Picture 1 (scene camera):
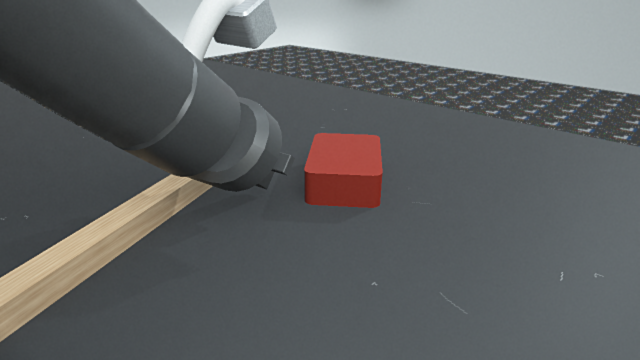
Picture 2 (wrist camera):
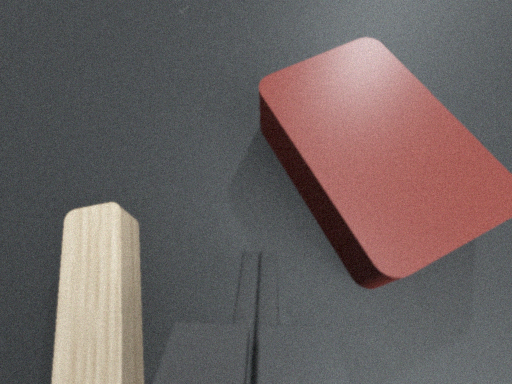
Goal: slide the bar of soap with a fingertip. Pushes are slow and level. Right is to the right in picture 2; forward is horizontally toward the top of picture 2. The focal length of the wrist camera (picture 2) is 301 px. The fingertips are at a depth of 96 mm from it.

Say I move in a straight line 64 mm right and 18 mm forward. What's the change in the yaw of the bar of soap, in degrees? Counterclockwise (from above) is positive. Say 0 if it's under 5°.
40

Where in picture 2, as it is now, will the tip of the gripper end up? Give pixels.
[449, 221]

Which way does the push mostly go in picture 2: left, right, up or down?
right
